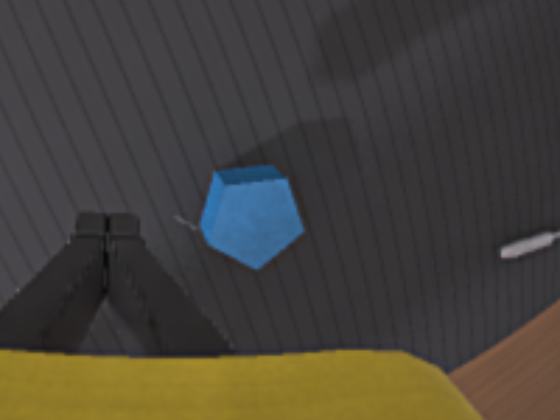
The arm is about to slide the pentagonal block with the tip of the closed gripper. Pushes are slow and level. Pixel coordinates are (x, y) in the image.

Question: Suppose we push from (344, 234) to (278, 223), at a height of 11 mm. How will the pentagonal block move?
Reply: It slides along with almost no turn.
